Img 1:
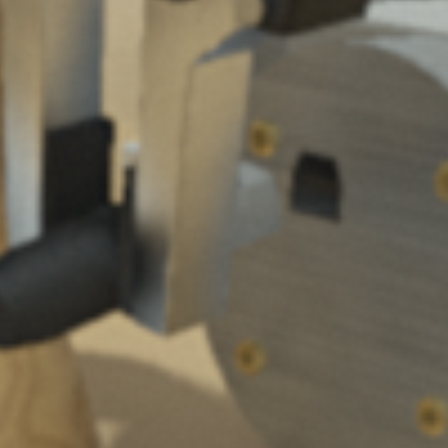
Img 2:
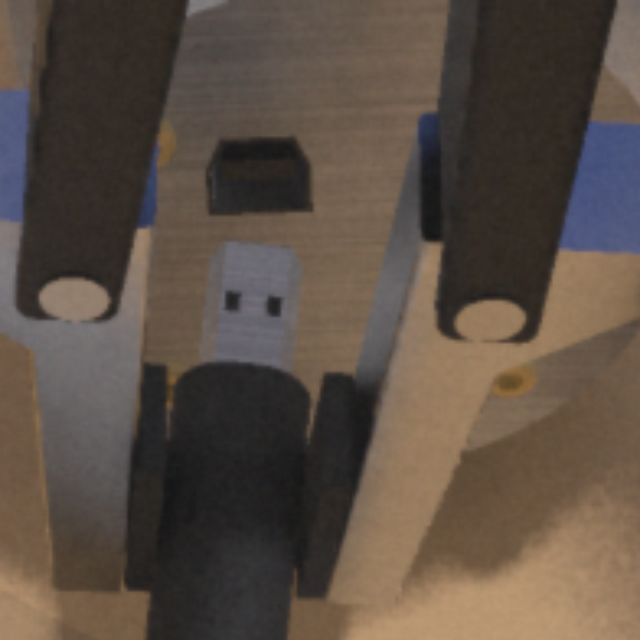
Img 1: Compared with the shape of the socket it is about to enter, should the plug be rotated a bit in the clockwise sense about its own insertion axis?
No
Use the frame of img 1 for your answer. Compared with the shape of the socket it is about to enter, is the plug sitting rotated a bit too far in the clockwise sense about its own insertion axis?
Yes
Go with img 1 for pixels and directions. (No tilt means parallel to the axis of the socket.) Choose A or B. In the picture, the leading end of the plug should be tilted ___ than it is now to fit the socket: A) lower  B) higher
A
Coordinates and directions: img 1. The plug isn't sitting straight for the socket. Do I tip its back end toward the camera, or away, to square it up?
Toward
